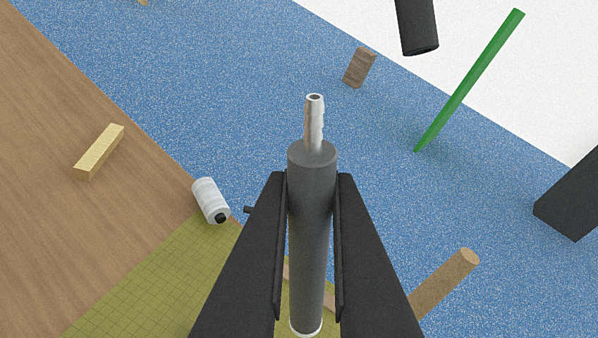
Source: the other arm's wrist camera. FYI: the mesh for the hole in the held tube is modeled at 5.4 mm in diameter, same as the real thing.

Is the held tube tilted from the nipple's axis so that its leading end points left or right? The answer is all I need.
Right

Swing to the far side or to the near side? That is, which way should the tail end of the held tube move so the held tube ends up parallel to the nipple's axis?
Near side

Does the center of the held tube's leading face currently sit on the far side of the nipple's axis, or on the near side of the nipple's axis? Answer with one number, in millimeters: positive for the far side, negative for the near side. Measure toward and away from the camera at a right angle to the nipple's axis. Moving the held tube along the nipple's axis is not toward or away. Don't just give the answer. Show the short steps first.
Leading end at [420, 51], nipple at [314, 96]
Gap along the axis ≈ 3.9 mm
Pushed straight on, it lands at [417, 66]
Its miss has a component of 39.8 px to the far side
Scale that way ≈ 1.67 px/mm
Offset = 39.8 / 1.67 = 23.8 mm
Final answer: 23.8
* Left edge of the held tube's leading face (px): [402, 55]
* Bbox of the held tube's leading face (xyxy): [402, 46, 439, 57]
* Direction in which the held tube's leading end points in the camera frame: [0.19, 0.98, 0.10]
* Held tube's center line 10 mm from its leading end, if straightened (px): [430, 10]
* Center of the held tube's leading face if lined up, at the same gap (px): [315, 80]
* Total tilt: 34°
